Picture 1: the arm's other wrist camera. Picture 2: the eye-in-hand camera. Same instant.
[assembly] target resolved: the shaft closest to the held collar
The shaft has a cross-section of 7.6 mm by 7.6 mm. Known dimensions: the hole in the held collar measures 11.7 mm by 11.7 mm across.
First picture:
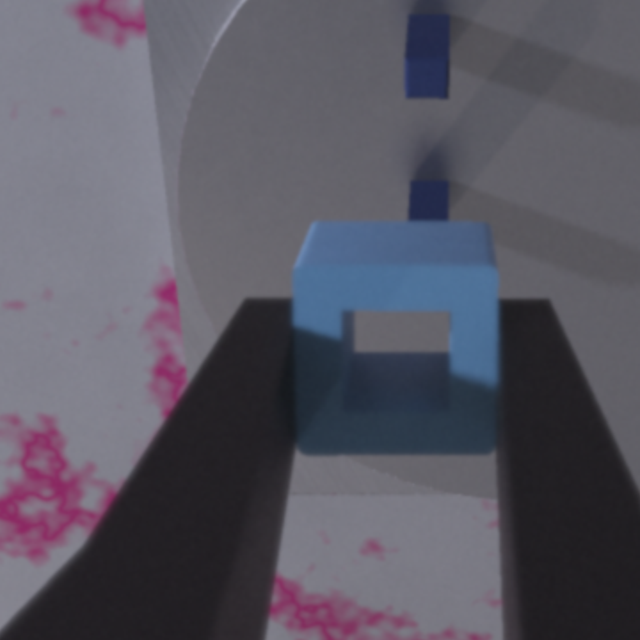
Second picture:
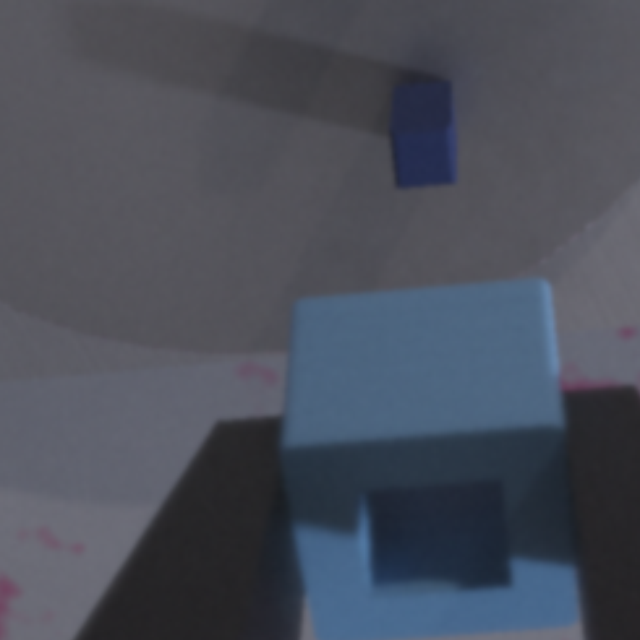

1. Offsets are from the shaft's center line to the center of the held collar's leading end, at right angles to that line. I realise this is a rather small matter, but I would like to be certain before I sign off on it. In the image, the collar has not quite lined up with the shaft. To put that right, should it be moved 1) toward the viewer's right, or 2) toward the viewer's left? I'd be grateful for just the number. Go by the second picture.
2

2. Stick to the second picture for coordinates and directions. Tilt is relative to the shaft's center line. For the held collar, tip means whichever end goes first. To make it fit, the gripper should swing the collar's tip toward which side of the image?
Right

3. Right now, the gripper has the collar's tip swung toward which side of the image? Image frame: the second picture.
Left

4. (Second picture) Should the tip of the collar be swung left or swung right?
It should be swung right.

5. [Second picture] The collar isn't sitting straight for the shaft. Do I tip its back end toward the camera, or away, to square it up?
Toward
